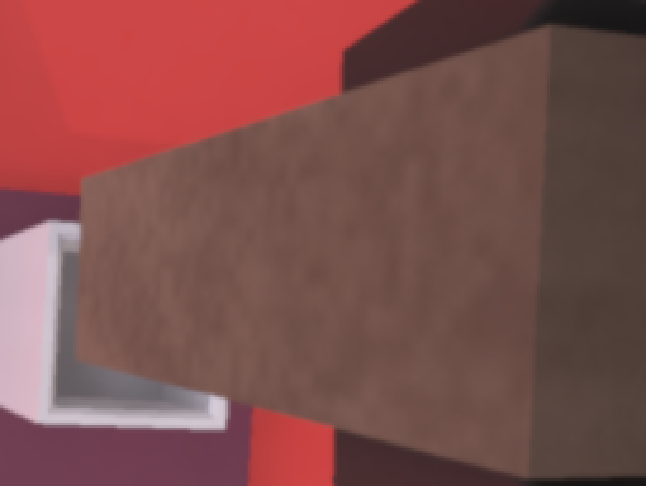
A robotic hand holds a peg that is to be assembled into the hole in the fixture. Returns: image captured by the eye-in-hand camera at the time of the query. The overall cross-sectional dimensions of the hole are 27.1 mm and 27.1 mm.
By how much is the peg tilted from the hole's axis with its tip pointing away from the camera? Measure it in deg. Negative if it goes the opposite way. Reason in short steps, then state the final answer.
If it were straight, the peg would be seen about 21° from end-on
It's seen about 24° from end-on
Its tail end leans 24 - 21 = 3° further from the camera, so its tip points nearer to the camera
=> -3
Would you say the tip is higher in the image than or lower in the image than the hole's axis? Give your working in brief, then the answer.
Tip at (162, 272), hole at (139, 327)
Gap along the axis ≈ 11.6 mm
Pushed straight in, it lands at (136, 276)
Its miss has a component of 51.8 px toward the top of the picture
Scale that way ≈ 6.11 px/mm
Offset = 51.8 / 6.11 = 8.5 mm
=> higher
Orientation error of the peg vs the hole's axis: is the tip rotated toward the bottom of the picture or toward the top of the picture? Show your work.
Tip at (162, 272)
50 mm back along its center line: (364, 268)
If it were straight, that would be at (345, 249)
The difference has a component of 20.2 px toward the bottom of the picture
At about 10.04 px/mm, that's 20.2 / 10.04 = 2.0 mm
Its tail end leans asin(2.0 / 50) = 2° that way, so its tip points toward the top of the picture
=> up
